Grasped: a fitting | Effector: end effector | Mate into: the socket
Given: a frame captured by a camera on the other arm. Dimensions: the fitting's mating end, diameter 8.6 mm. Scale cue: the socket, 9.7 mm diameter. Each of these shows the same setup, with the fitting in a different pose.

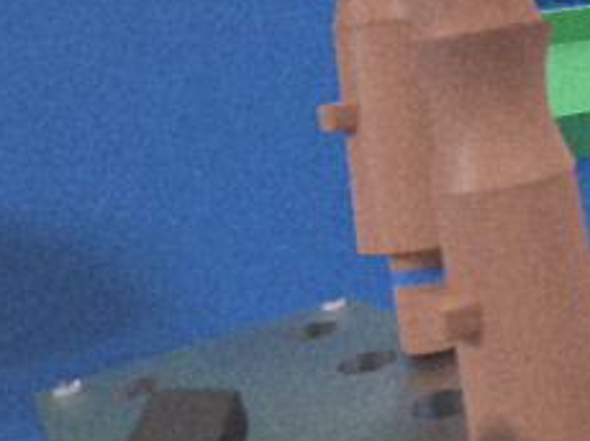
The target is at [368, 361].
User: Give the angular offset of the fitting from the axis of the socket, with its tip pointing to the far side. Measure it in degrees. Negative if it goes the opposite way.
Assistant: -5.1
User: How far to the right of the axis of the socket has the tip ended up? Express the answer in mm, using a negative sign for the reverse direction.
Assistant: 10
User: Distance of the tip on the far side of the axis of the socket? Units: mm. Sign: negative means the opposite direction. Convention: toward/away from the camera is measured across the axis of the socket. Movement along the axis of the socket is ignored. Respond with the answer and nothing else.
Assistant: -2
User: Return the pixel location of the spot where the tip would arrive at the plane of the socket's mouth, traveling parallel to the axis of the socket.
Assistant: [431, 352]
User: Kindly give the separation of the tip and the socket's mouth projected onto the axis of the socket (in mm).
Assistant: 1 mm

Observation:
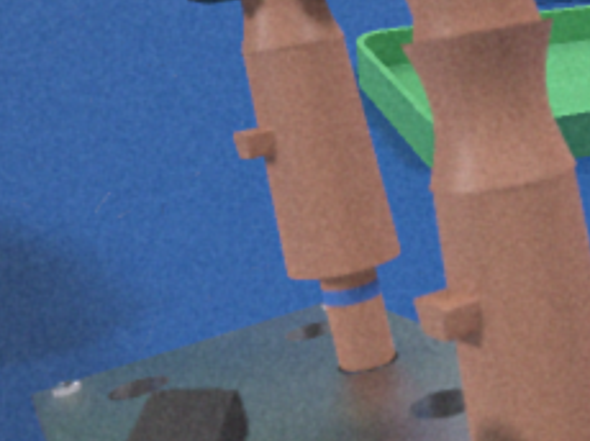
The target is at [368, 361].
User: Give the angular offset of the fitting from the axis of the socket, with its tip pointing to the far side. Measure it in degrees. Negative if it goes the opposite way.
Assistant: 0.0
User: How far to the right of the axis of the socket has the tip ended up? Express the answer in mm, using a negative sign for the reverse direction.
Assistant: 0
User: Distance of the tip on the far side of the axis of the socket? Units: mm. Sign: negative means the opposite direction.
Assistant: 0
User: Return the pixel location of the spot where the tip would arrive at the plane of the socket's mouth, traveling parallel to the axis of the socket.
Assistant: [368, 361]
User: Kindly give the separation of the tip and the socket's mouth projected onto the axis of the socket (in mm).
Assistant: 0 mm

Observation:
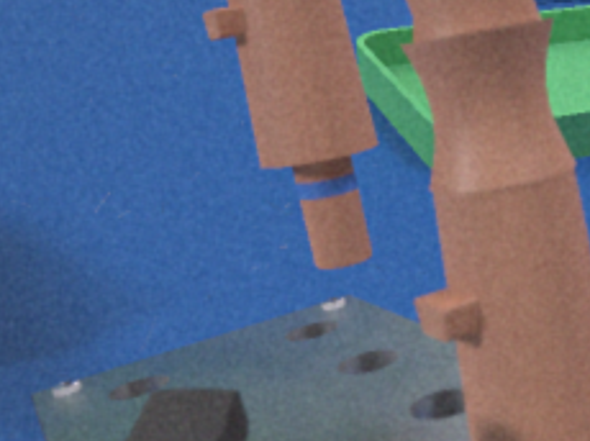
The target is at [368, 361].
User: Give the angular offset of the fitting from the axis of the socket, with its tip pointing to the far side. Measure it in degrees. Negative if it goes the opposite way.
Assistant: 0.1
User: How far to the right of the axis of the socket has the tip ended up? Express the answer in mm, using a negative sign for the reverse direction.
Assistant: 0
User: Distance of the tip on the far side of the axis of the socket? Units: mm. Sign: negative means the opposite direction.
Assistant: 0
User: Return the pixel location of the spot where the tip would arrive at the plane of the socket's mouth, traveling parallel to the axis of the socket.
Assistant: [368, 361]
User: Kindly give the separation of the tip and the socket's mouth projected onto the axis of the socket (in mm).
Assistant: 16 mm

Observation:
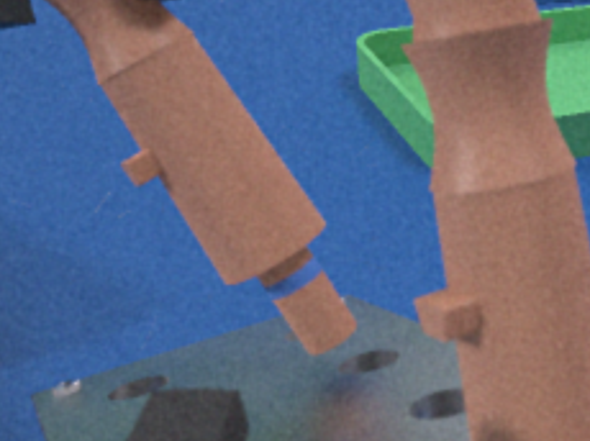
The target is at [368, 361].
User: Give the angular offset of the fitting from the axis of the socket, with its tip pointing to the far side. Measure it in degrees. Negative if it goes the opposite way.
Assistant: 1.3
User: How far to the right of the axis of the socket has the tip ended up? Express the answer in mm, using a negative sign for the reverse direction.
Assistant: -4
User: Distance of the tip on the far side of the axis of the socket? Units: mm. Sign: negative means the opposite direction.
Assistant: 2
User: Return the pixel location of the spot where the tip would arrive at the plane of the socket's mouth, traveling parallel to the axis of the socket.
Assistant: [340, 365]
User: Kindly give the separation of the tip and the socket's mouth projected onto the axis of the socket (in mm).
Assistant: 4 mm

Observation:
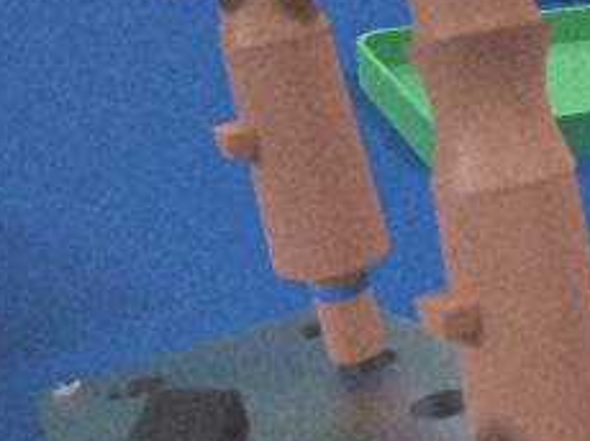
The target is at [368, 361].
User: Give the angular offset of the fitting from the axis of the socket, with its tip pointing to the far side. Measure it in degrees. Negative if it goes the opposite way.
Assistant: 9.2
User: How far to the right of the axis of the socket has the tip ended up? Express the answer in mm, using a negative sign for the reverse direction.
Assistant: -1
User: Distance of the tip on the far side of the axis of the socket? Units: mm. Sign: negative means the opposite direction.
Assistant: -1
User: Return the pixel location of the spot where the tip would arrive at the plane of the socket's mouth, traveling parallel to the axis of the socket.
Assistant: [360, 364]
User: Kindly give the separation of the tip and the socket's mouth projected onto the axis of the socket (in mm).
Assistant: 2 mm

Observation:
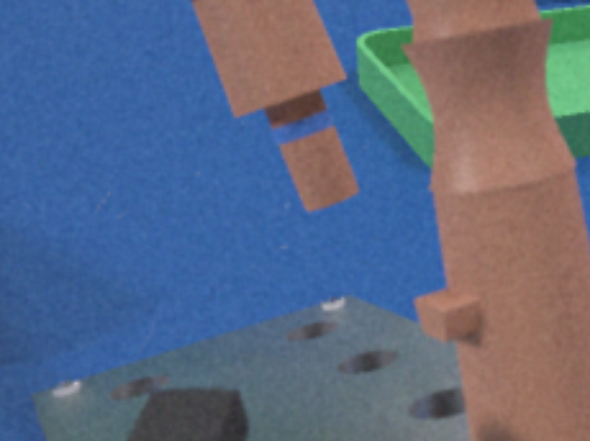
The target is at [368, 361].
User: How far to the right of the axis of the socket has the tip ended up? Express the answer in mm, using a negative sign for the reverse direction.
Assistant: 0
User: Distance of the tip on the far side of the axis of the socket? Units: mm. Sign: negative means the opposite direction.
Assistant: 3
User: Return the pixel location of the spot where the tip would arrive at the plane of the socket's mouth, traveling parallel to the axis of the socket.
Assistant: [369, 355]
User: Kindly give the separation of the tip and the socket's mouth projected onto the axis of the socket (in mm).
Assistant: 25 mm

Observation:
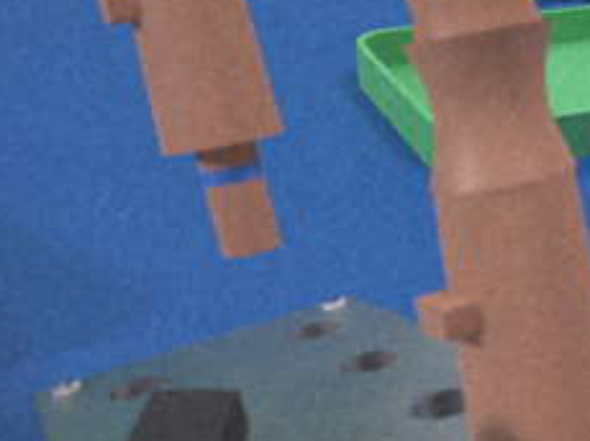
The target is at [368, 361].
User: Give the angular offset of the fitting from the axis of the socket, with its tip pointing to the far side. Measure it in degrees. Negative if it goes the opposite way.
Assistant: 0.0
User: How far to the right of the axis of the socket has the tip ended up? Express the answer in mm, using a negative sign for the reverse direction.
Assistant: -13
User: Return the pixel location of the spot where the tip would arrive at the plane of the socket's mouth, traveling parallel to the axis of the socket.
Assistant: [286, 377]
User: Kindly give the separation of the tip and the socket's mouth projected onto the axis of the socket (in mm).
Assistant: 21 mm
